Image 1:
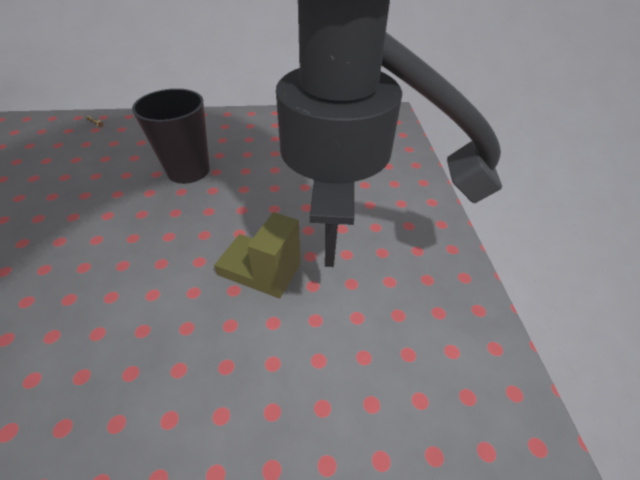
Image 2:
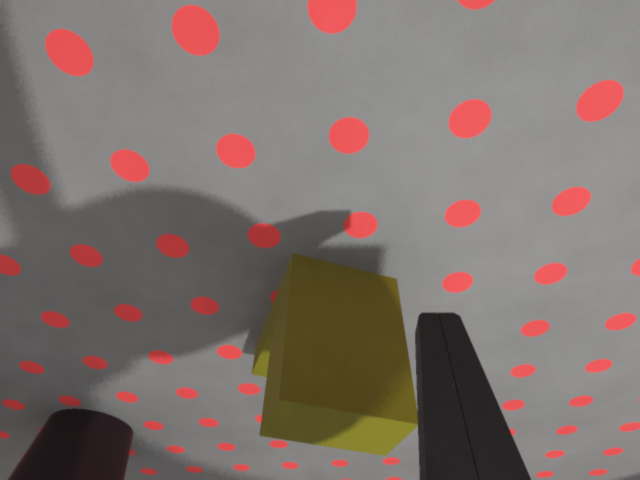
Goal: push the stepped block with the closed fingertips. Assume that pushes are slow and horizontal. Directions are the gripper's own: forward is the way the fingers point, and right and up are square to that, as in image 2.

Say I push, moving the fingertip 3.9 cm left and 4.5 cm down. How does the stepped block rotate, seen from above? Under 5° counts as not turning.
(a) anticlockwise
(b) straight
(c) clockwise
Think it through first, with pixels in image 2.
The push goes from [435, 320] to [300, 401].
In image 2, it goes mostly left.
The center of mass is at [327, 346]. Projected to the push's height, it's at [327, 423].
The push's line passes above the center of mass.
Pushing left, above the center of mass, turns it counterclockwise.
Answer: a

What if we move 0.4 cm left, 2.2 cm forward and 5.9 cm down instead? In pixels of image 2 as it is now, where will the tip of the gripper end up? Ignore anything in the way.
[393, 367]
